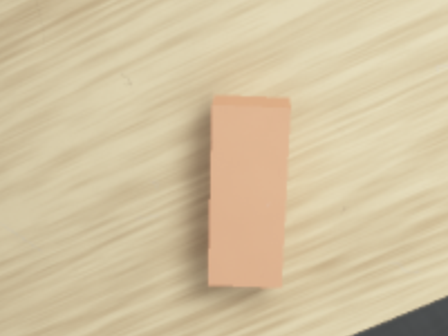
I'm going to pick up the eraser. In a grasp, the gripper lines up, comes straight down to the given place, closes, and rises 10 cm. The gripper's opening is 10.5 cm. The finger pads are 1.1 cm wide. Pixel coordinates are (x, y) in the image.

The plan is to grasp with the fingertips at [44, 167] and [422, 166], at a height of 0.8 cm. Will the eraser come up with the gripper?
Yes.
